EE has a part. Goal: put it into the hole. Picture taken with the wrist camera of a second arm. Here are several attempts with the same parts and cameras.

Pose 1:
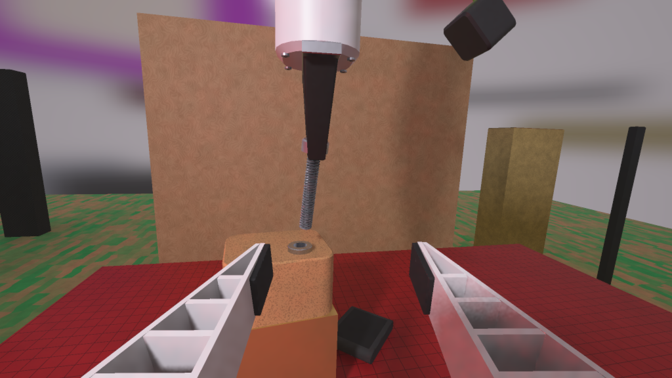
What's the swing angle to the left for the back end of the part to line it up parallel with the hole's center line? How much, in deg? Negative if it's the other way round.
5.5
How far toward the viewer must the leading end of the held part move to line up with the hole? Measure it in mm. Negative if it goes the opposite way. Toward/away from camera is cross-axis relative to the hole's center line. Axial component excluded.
1

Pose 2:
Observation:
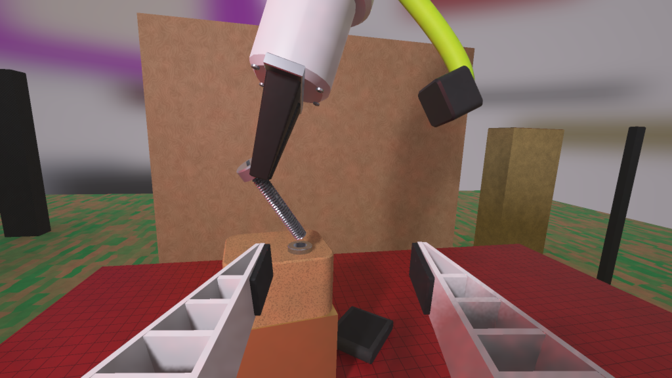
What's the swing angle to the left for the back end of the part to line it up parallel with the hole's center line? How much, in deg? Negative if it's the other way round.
-30.6
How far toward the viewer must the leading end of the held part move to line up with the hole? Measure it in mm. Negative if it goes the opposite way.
-3

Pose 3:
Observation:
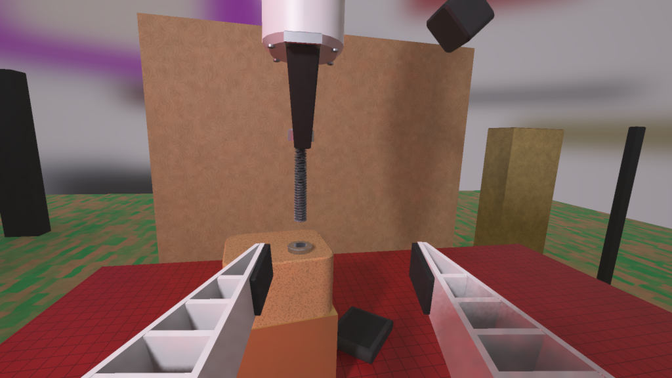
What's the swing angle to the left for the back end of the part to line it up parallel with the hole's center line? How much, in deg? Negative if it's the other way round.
0.0
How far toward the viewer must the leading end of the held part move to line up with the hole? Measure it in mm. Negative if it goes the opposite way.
0

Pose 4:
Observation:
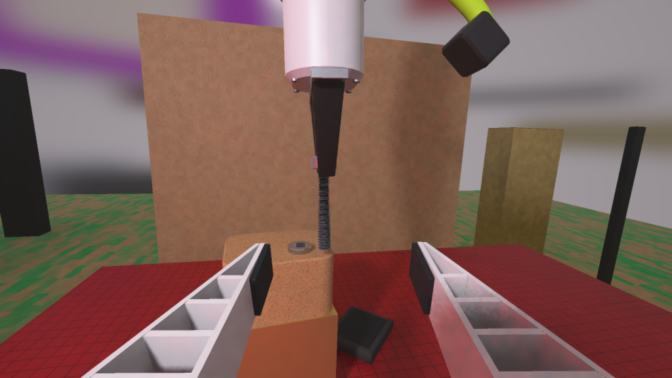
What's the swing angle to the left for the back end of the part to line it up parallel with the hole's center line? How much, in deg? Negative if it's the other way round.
-1.4
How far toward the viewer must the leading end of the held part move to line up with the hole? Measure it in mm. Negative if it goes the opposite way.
-14

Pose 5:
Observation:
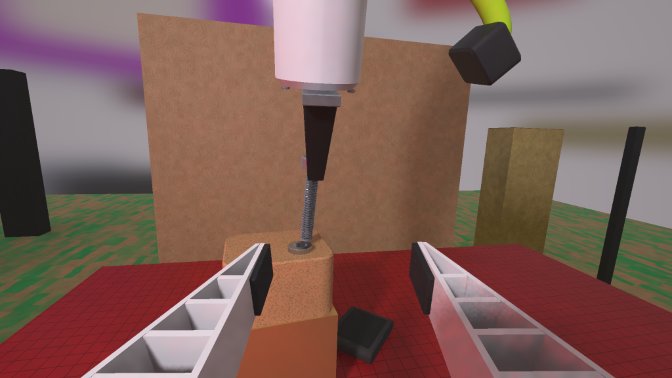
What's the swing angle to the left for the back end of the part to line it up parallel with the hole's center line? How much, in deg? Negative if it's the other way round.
4.7
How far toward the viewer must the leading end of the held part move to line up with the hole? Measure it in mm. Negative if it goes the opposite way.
11

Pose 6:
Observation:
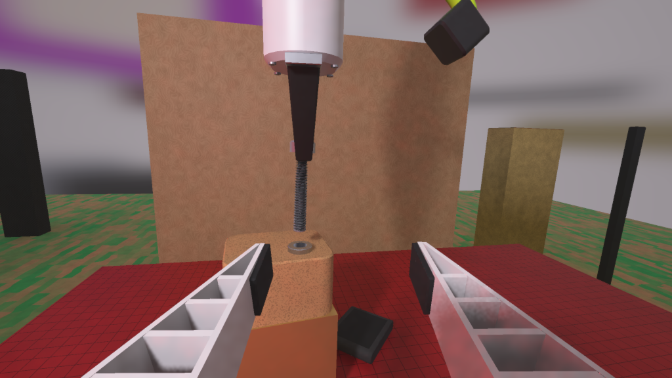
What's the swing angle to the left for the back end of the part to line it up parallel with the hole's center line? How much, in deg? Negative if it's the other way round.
1.7
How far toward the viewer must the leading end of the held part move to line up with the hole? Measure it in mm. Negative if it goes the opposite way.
1

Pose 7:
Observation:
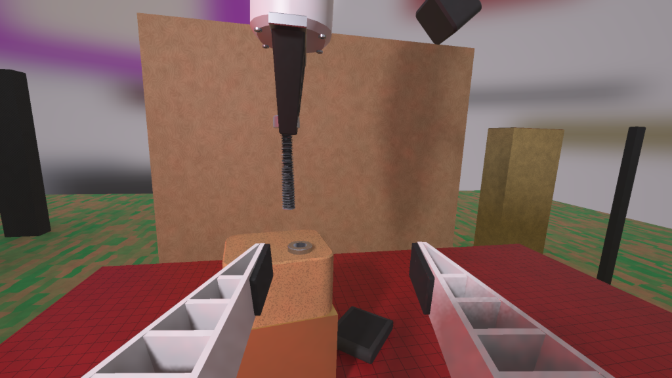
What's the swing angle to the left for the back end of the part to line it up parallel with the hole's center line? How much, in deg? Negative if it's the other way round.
-1.6

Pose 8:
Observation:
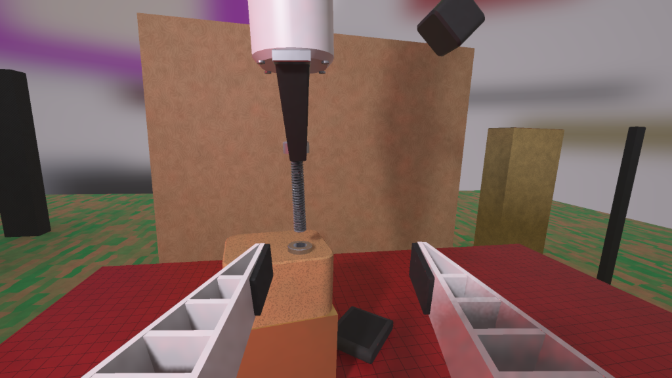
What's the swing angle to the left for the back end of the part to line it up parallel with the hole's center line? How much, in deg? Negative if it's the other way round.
-3.0
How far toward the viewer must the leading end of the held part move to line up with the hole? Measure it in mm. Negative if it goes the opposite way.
1
